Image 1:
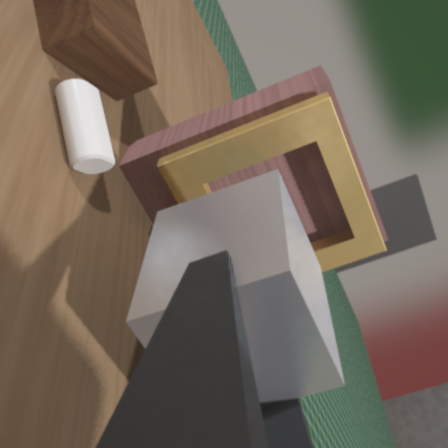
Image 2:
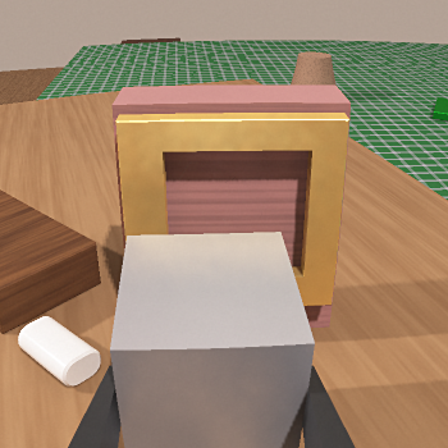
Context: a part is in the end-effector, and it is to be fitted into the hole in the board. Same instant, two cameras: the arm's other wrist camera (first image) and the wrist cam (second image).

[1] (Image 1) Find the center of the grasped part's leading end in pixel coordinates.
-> (241, 240)
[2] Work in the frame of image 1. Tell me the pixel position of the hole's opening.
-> (280, 212)
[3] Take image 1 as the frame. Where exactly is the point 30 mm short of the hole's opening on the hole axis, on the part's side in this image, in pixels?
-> (286, 259)
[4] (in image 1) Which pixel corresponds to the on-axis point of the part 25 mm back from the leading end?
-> (240, 293)
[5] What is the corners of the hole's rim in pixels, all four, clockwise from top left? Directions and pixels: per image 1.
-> (202, 184), (316, 140), (355, 238), (249, 274)
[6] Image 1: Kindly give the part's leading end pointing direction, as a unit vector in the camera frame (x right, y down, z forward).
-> [0.00, -0.46, 0.89]
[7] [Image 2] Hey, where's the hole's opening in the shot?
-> (237, 218)
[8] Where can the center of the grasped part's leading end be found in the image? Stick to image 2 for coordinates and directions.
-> (204, 296)
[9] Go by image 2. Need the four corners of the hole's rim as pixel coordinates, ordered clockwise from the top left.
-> (162, 151), (312, 150), (303, 277), (169, 278)
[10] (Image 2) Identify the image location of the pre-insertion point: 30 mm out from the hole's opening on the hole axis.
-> (241, 268)
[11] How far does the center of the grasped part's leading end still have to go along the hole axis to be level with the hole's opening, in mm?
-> 26.0 mm
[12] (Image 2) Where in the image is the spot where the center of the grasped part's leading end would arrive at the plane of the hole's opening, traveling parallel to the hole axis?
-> (205, 251)
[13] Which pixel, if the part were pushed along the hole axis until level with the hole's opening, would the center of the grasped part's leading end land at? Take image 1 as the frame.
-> (241, 201)
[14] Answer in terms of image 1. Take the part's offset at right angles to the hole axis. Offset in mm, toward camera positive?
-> 5.8 mm
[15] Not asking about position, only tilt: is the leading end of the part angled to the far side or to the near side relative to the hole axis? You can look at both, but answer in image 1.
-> near side
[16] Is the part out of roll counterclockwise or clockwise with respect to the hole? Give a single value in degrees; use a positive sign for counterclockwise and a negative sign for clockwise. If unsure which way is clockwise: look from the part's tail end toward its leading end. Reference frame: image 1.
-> -1
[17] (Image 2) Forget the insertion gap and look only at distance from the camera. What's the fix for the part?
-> Move it toward the camera.
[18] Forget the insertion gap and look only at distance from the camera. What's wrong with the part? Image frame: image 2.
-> Too far from the camera.
